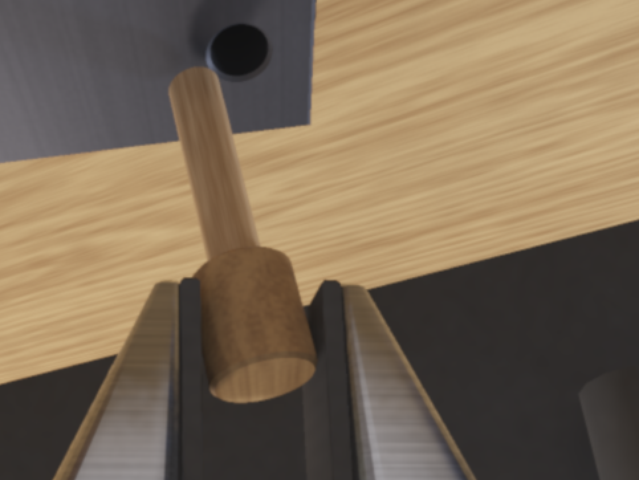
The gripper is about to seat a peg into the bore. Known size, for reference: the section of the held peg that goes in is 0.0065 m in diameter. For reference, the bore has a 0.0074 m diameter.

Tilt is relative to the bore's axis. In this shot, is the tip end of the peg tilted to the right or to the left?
It's tilted to the left.
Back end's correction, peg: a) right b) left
b
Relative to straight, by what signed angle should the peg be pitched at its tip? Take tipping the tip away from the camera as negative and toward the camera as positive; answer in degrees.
-6°
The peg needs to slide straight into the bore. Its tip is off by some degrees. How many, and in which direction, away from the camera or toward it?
6 degrees, toward the camera.
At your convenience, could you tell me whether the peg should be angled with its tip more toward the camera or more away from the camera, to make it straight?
Away
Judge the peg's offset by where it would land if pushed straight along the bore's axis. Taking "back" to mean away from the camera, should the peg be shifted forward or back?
forward
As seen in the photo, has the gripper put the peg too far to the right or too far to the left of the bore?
It has put it too far to the left.
